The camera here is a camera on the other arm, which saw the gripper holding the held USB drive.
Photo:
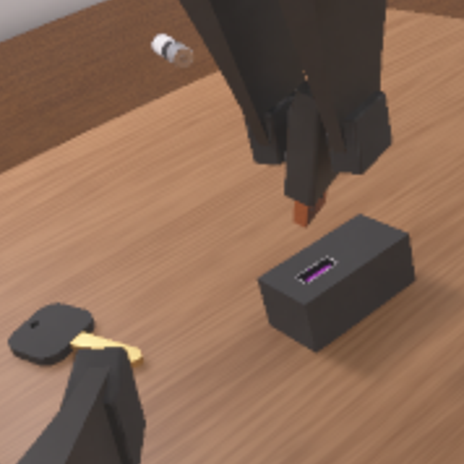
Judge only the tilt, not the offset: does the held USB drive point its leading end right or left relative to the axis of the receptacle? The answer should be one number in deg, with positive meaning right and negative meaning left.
-11

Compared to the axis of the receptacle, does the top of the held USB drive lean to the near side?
yes

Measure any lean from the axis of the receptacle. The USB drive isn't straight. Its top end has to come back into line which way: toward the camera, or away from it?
away

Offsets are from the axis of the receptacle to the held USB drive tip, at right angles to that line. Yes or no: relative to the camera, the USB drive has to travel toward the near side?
No

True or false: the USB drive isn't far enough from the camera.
True

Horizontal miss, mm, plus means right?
2 mm

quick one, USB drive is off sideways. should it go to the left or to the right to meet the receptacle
to the left

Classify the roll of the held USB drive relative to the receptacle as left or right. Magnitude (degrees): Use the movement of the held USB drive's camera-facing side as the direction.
Hard to tell from this view: probably between 6° right and 35° right. A closer look or another angle would help.
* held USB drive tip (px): (309, 212)
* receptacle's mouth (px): (316, 270)
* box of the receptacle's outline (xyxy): [295, 257, 336, 283]
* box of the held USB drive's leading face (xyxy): [292, 196, 326, 228]
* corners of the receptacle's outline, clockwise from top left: (295, 277), (325, 257), (336, 262), (306, 283)
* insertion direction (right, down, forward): [0.14, 0.86, 0.49]
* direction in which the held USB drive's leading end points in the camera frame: [-0.12, 0.68, 0.72]
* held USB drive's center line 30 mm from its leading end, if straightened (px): (290, 118)
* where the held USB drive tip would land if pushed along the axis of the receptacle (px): (322, 274)
